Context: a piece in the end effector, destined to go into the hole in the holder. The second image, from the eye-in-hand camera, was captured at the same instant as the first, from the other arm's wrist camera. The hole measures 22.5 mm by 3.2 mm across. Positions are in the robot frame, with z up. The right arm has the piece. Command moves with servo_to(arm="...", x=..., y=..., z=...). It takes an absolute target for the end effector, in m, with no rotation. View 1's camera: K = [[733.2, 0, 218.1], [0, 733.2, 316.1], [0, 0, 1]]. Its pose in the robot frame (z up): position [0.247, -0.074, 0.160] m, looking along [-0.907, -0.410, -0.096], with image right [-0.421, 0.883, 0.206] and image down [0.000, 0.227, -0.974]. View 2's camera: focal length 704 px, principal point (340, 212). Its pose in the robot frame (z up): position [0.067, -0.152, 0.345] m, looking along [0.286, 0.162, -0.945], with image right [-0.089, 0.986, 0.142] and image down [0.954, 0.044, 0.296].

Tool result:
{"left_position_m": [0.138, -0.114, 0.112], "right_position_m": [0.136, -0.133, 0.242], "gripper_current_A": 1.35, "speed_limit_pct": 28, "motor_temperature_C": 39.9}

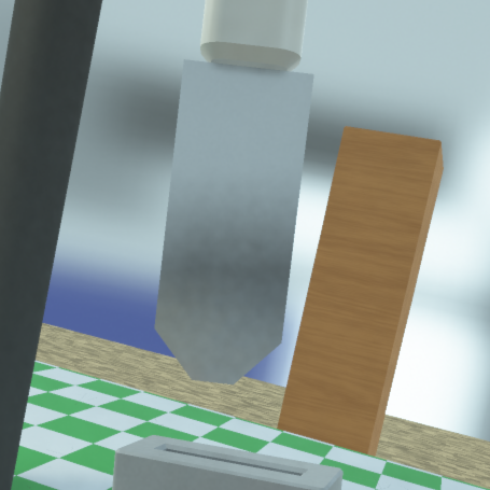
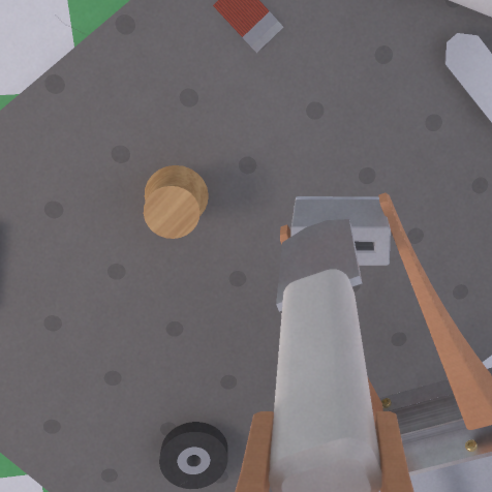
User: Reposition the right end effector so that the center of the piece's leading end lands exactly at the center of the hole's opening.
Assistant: servo_to(arm="right", x=0.146, y=-0.123, z=0.233)

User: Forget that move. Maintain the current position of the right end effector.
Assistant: servo_to(arm="right", x=0.136, y=-0.133, z=0.242)
